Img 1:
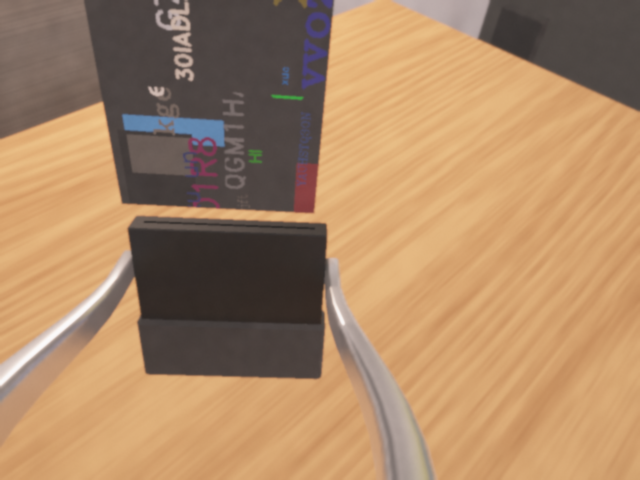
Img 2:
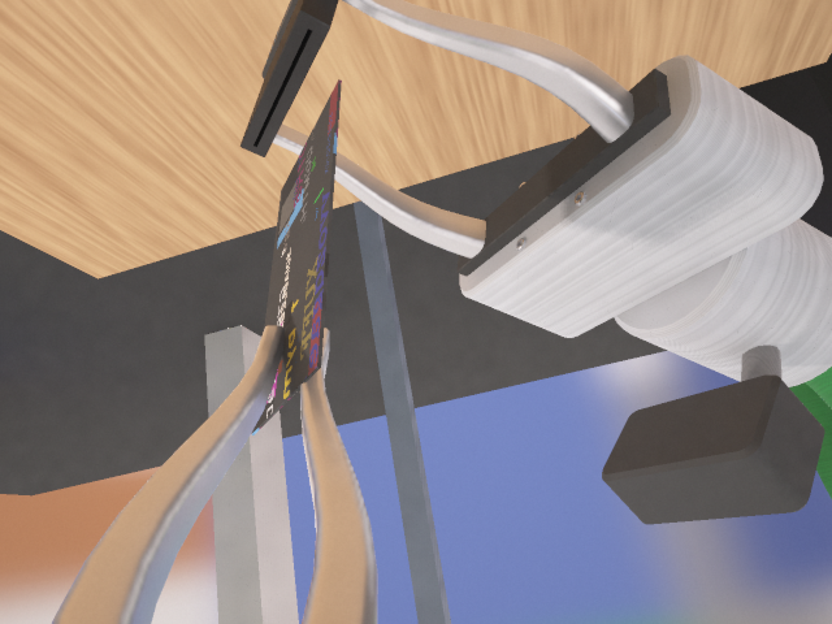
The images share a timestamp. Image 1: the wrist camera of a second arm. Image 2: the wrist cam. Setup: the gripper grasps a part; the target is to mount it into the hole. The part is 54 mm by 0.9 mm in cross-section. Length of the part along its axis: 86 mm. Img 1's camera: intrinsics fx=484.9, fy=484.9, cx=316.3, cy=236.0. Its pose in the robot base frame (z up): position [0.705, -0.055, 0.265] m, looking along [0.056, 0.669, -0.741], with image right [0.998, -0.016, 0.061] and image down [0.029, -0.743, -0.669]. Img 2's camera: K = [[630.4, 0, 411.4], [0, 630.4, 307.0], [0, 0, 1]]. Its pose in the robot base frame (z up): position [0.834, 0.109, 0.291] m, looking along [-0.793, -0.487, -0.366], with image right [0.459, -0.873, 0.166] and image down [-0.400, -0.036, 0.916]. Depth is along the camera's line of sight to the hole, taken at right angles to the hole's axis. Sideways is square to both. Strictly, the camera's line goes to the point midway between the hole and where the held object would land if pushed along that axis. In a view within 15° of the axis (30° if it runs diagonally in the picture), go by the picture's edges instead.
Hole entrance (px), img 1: [230, 225]
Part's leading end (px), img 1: [219, 208]
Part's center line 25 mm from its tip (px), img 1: [215, 126]
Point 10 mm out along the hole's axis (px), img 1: [228, 196]
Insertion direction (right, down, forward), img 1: [-0.05, 0.87, 0.48]
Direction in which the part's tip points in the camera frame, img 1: [-0.08, 0.80, 0.59]
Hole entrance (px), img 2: [279, 94]
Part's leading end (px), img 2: [308, 141]
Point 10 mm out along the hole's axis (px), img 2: [272, 117]
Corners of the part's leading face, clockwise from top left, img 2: [336, 82], [339, 83], [284, 188], [282, 187]
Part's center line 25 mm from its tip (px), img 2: [301, 205]
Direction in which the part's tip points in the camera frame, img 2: [0.00, -0.88, 0.47]
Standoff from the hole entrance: 11.9 mm
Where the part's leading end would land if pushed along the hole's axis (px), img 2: [315, 114]
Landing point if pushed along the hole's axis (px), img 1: [221, 244]

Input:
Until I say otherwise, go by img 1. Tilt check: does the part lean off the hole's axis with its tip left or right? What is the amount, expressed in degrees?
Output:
0 deg

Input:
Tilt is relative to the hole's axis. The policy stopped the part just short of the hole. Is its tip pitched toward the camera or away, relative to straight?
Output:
Its tip is pitched away from the camera.

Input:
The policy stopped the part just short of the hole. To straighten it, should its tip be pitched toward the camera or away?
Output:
Its tip should be pitched toward the camera.

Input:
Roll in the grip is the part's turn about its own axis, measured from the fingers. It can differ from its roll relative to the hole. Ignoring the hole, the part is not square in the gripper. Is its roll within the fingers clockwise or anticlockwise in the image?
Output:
Clockwise

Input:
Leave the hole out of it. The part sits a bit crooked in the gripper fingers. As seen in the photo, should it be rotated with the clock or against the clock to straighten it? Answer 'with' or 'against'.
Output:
against

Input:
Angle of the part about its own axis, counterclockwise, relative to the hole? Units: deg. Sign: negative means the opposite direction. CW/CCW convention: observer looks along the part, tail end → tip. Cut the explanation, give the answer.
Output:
1

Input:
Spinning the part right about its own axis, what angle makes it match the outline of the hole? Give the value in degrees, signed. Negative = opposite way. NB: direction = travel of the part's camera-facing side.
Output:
-1

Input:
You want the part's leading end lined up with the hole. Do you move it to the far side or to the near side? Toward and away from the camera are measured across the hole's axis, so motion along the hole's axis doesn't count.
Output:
Far side

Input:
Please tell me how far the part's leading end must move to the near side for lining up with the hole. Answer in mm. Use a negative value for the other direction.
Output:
-12.2

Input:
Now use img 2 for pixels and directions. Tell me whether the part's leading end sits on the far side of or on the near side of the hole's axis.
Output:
Far side

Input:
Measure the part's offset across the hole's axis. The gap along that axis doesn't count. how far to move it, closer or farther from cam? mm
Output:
closer, 2.3 mm
